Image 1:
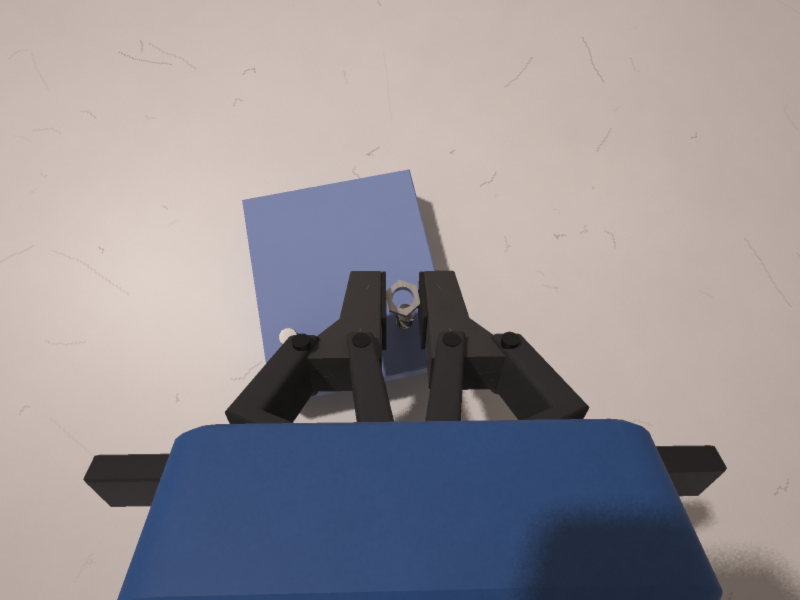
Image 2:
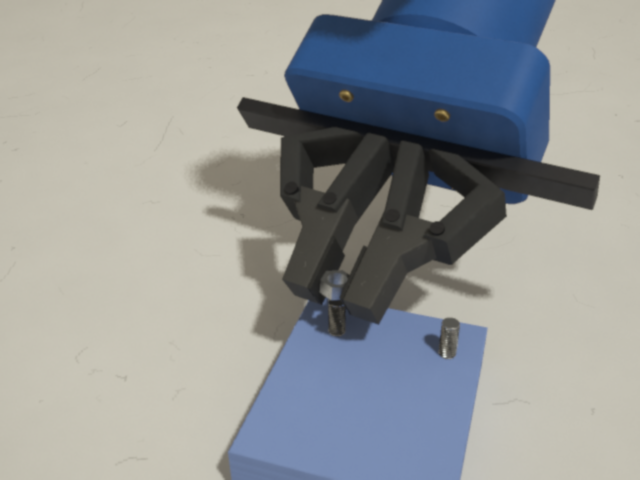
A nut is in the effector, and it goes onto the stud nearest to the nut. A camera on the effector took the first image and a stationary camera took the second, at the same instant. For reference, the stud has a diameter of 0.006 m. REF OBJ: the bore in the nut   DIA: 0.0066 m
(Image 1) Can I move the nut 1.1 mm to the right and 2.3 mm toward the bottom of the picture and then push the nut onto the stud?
Not yet. Swing the nut's top 5.1 deg toward the top of the picture, pivoting on its lower end. Then make that move, and slide it straight on.
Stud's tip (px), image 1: (405, 312)
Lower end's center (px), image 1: (402, 300)
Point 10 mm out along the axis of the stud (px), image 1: (406, 304)
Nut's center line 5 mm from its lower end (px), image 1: (402, 297)
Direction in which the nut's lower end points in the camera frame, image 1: [0.01, 0.17, 0.99]
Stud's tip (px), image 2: (336, 300)
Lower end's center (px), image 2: (336, 291)
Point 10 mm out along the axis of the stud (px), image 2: (336, 277)
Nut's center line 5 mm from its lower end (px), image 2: (337, 279)
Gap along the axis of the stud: 5.9 mm
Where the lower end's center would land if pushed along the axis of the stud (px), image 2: (336, 305)
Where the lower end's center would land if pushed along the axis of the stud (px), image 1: (402, 305)
